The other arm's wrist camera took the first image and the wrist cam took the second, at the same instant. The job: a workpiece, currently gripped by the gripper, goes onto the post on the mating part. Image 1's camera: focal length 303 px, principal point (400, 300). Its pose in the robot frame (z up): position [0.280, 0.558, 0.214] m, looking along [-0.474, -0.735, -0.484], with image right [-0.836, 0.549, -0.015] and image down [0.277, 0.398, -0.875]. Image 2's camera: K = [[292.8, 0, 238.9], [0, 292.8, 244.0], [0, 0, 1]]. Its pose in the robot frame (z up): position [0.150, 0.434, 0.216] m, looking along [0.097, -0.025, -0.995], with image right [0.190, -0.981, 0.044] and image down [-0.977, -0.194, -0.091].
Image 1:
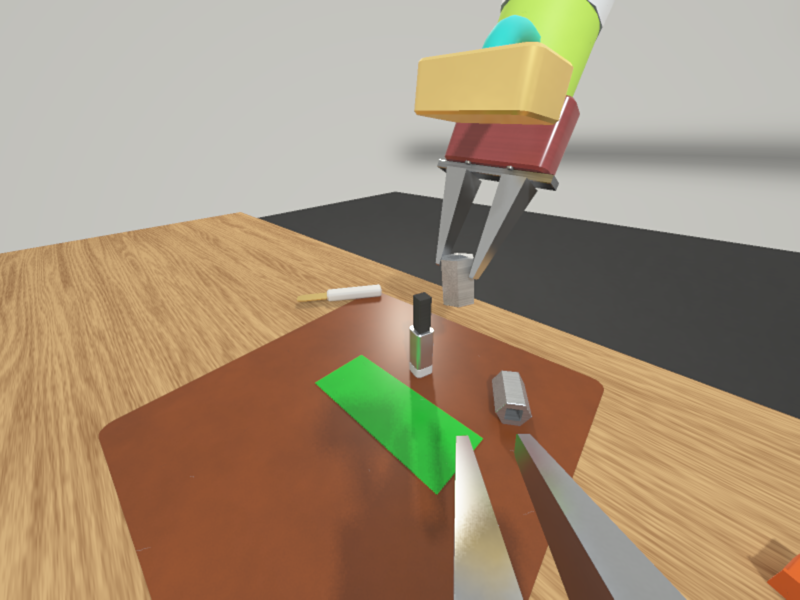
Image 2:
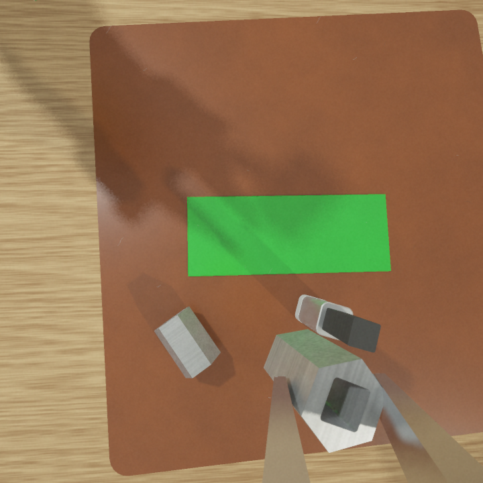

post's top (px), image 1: (422, 296)
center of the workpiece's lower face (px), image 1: (458, 301)
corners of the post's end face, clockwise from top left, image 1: (412, 295), (424, 291), (432, 297), (420, 301)
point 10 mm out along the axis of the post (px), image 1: (422, 286)
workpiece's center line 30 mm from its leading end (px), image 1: (457, 266)
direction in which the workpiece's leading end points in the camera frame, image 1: [0.10, 0.93, 0.34]
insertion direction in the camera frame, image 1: [0.01, 0.87, 0.48]
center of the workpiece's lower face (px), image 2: (295, 360)
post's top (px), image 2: (364, 335)
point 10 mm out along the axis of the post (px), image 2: (375, 340)
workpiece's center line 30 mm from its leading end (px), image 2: (332, 393)
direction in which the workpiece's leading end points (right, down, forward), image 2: [-0.21, 0.04, 0.98]
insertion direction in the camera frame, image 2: [-0.04, 0.09, 0.99]
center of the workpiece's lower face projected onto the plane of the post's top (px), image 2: (293, 358)
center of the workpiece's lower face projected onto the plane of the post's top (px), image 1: (458, 304)
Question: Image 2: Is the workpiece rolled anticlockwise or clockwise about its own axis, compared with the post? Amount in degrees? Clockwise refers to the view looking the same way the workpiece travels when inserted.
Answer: clockwise, 7.2°
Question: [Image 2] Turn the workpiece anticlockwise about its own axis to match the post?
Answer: yes
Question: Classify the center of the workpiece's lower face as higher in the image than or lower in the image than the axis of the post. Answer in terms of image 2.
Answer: lower
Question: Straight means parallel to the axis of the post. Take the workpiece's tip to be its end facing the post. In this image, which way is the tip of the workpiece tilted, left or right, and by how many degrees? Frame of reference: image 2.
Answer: Left, 9.6 degrees
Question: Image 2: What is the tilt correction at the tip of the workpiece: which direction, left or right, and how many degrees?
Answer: Right, 9.6°
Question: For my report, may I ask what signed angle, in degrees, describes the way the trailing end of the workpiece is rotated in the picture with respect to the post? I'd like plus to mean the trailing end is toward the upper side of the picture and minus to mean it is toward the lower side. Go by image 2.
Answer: -2.7°
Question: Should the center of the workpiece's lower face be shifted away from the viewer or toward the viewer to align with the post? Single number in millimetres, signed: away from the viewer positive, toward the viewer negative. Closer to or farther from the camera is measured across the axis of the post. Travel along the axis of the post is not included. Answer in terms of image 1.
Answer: 12
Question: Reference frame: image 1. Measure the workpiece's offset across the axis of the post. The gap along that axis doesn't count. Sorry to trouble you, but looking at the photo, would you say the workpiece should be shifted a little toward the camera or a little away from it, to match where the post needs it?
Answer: away
